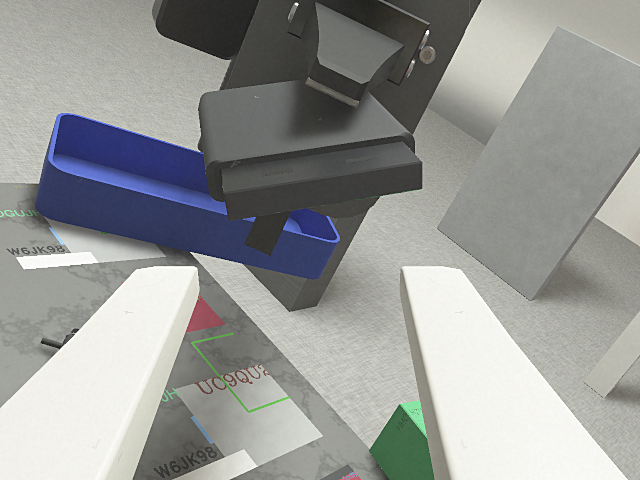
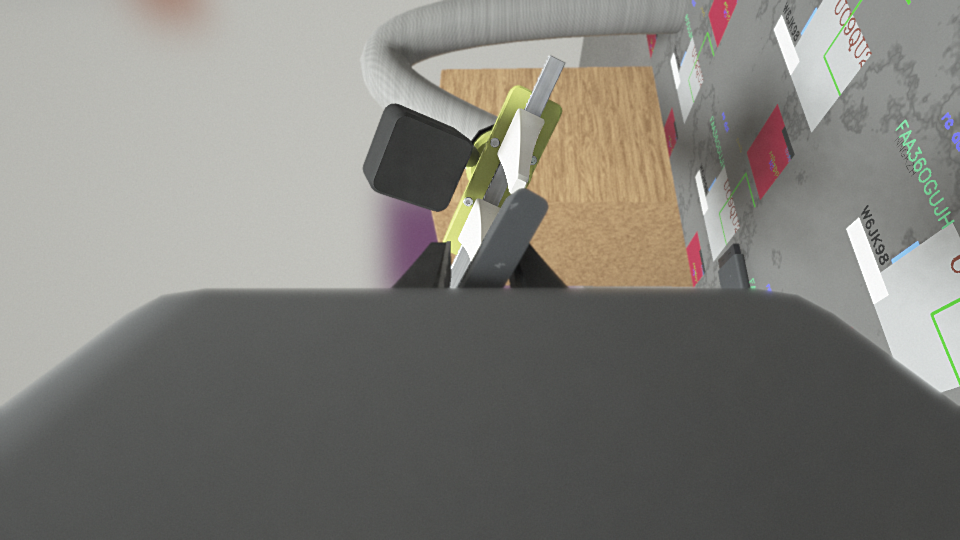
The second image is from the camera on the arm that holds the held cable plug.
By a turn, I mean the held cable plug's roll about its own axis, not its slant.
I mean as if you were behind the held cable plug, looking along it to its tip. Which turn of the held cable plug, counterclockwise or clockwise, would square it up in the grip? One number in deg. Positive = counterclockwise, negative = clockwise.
29
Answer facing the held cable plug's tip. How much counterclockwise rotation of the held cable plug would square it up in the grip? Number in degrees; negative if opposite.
-29
